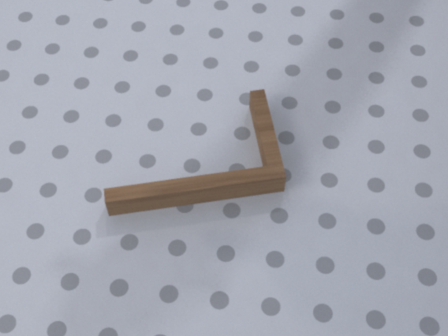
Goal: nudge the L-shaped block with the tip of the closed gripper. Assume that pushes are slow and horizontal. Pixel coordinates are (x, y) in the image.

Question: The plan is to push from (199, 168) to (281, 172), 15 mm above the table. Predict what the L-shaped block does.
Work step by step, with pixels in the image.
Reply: In the image, it goes mostly right.
The center of mass is at (220, 169).
The push's line passes through the center of mass.
Pushing right, through the center of mass, slides it with almost no turn.
Answer: It slides along with almost no turn.
